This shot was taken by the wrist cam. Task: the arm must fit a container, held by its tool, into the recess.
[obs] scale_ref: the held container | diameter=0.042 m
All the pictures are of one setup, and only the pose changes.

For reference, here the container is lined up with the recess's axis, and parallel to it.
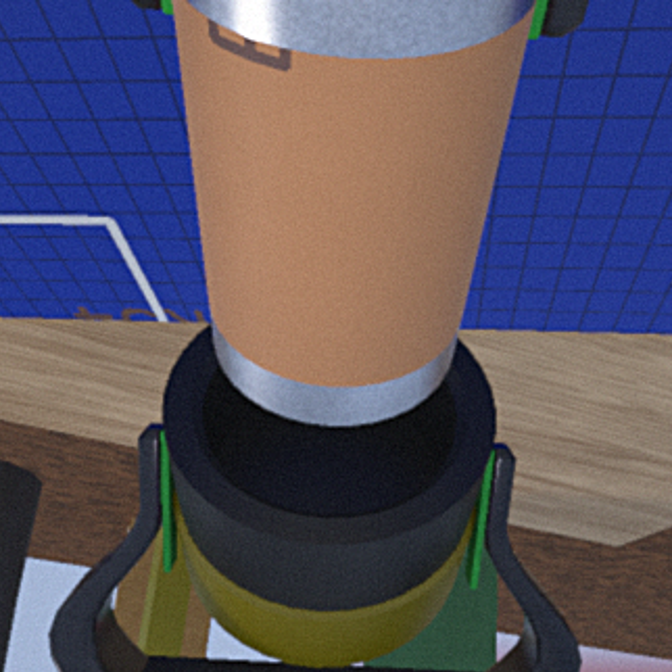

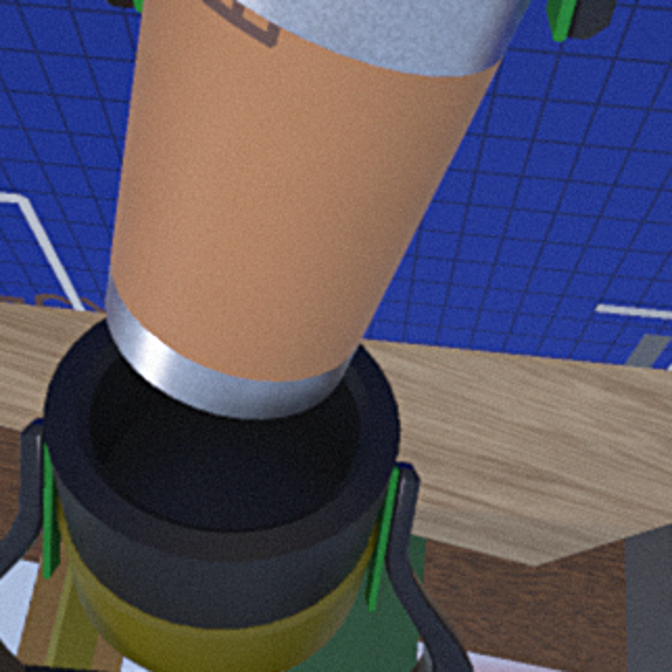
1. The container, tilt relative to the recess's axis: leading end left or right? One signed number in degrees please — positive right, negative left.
-11
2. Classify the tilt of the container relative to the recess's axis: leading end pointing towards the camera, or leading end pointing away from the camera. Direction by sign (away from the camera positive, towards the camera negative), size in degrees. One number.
0
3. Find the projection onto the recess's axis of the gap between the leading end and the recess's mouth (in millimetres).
14.1 mm

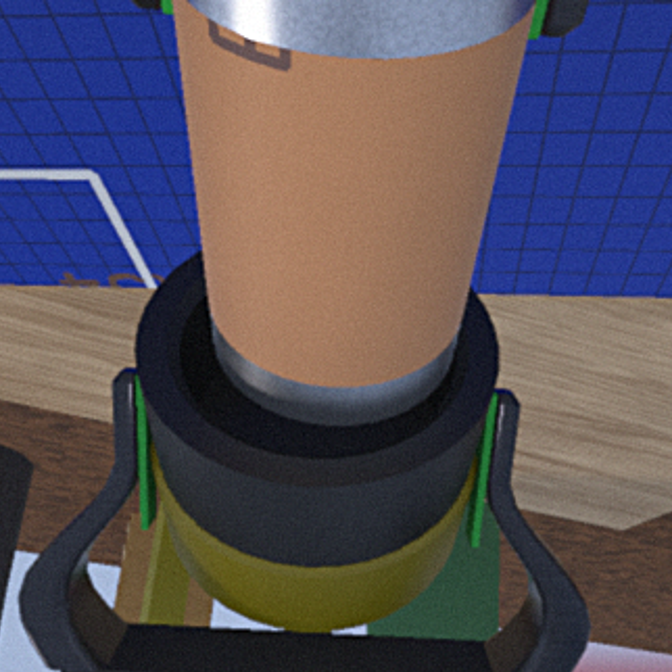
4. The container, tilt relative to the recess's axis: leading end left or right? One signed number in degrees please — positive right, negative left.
0
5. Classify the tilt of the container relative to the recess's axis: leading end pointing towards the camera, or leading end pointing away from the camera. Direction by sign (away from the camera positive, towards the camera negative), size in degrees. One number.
0
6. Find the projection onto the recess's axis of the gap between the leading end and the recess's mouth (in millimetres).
0.7 mm

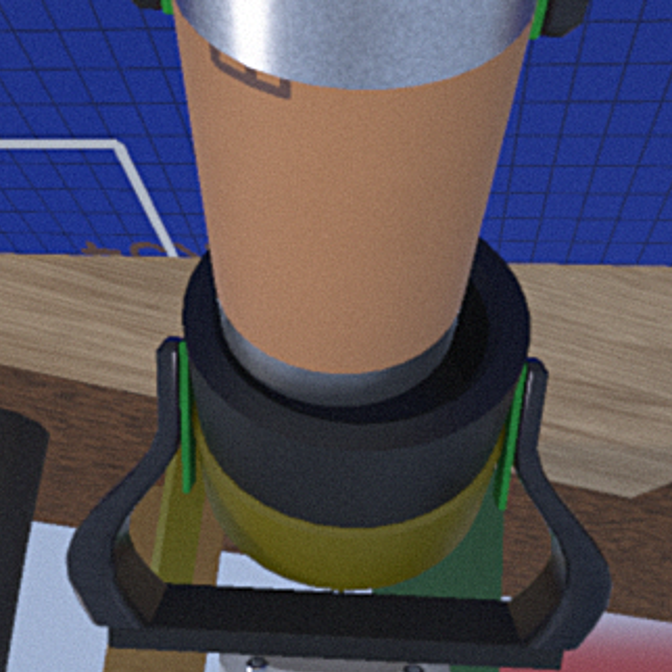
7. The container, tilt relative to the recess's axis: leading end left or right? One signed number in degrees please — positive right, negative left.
0
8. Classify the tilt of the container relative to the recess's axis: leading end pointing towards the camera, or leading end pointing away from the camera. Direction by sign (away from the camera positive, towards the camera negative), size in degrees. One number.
4
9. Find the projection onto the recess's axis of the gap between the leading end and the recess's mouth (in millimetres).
1.5 mm

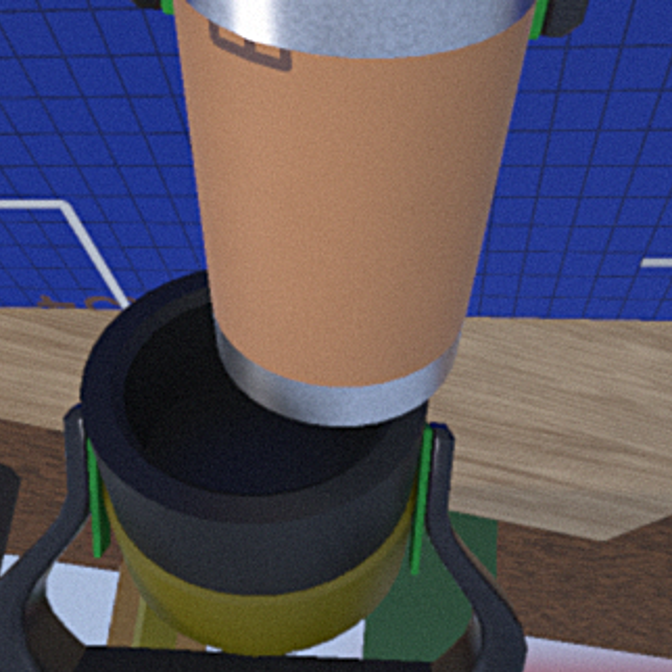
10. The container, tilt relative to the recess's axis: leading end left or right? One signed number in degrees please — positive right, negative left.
0
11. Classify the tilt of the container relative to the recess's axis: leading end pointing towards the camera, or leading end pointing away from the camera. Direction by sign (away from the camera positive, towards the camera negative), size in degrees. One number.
0
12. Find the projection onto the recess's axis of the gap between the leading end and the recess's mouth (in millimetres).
10.2 mm
